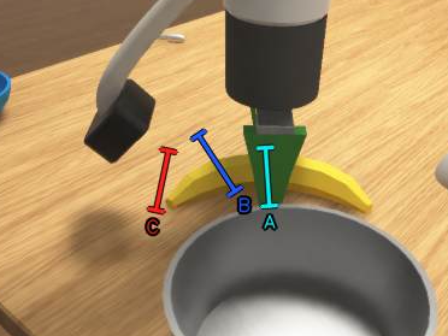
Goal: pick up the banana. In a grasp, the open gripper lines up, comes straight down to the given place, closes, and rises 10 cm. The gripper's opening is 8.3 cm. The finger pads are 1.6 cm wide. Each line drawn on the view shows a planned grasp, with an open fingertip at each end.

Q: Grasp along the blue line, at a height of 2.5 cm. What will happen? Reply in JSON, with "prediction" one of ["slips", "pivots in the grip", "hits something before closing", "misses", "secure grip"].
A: {"prediction": "misses"}
